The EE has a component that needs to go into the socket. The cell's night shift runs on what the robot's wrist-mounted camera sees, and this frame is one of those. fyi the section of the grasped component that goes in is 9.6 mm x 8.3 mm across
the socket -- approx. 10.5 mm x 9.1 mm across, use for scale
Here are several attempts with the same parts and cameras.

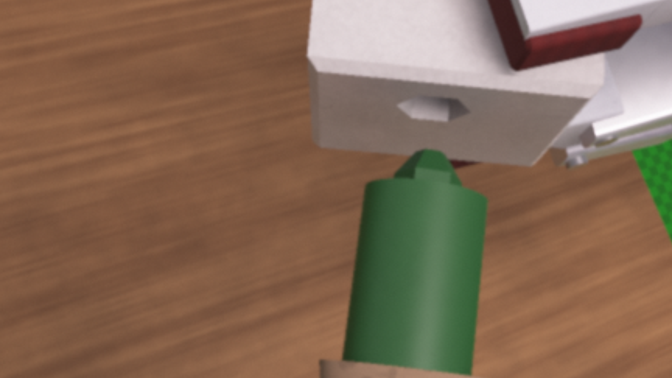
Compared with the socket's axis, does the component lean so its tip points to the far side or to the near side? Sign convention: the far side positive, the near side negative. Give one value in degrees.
0
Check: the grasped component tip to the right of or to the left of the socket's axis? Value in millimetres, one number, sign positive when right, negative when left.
0

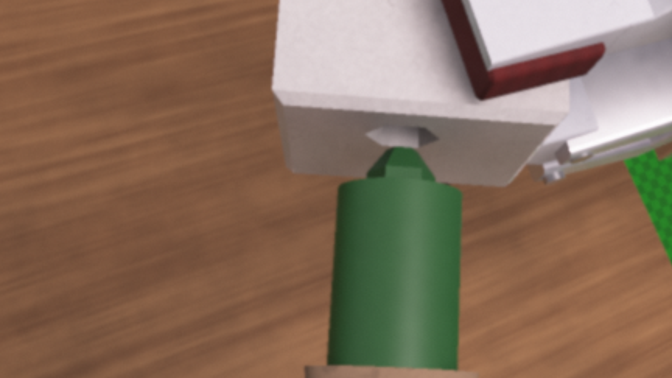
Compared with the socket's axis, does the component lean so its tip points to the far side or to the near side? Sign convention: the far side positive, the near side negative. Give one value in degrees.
0
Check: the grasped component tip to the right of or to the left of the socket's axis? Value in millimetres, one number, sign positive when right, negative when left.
0

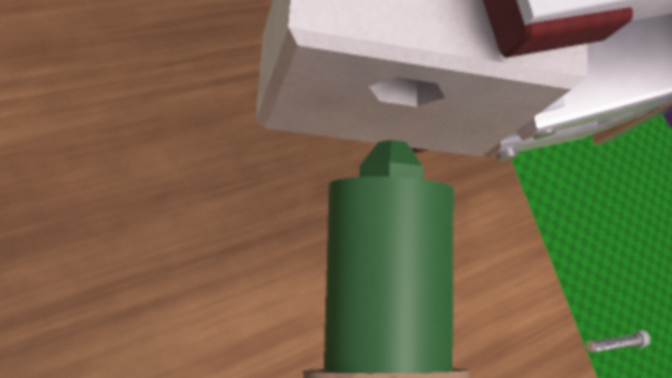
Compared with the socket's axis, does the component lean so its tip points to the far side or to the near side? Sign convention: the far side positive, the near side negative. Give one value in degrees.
-5
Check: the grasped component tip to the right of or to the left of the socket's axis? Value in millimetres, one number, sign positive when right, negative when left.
-2

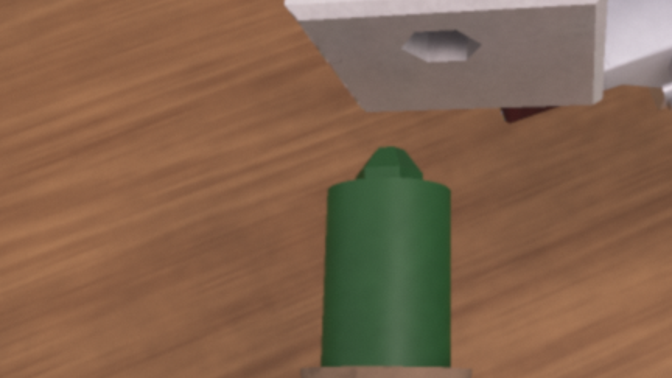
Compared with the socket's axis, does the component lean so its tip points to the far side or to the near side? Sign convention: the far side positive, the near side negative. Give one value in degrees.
0
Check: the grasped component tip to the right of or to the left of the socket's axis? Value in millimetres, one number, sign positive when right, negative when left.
-6

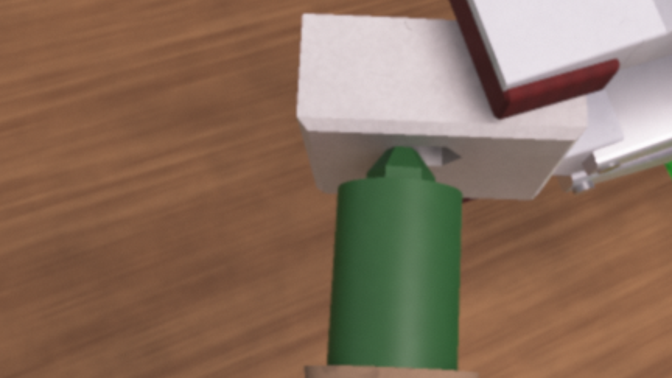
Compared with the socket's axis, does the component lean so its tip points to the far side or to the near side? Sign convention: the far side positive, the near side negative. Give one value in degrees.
0
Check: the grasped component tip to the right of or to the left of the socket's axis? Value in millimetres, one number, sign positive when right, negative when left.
-3

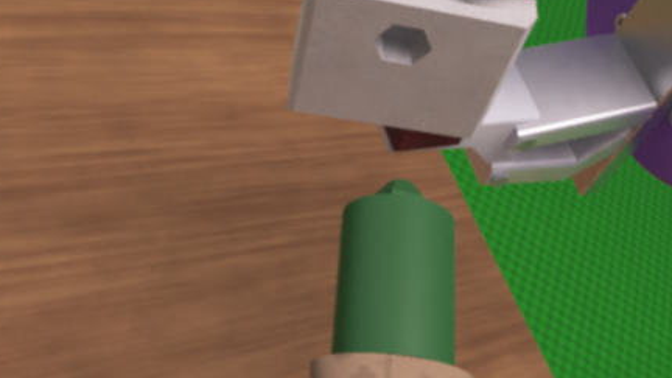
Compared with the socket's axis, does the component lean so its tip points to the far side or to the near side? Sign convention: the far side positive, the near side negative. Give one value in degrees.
-2
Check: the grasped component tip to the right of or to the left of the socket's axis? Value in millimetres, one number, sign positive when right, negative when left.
0

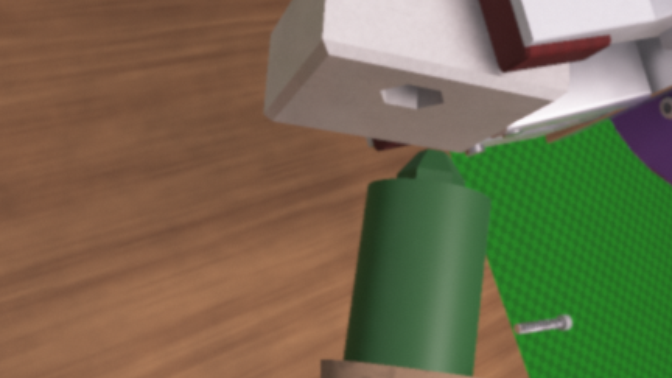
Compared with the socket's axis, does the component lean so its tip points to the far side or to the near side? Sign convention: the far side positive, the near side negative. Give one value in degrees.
1
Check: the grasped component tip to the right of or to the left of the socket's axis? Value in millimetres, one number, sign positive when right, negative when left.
4

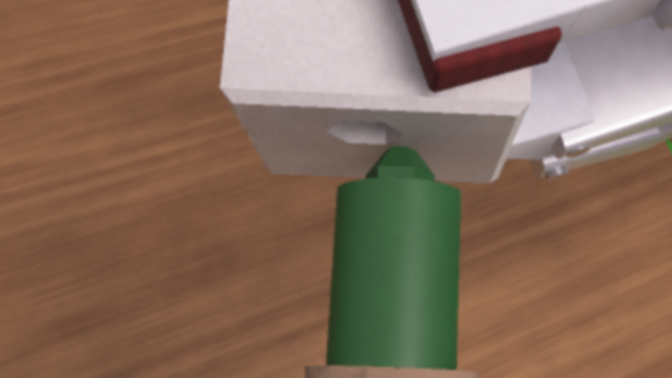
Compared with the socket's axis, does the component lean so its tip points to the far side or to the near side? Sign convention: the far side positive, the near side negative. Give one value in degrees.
0
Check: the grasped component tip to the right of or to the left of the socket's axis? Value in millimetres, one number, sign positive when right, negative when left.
5
